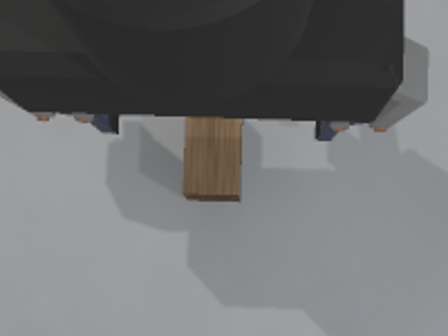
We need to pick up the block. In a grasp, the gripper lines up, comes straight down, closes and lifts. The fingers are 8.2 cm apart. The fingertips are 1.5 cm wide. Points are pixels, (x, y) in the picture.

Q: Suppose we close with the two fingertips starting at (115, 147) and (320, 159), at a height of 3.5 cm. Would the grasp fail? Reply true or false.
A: true
